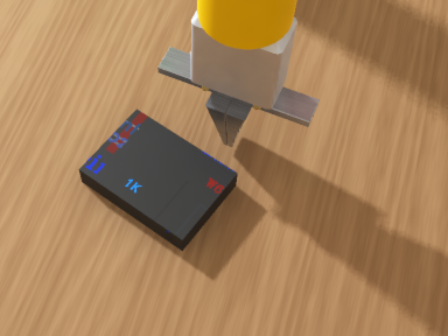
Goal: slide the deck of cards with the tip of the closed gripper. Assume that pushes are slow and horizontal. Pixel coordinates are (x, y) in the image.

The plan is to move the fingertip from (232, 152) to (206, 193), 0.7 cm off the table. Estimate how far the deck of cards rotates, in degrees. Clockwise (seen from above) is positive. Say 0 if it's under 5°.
28
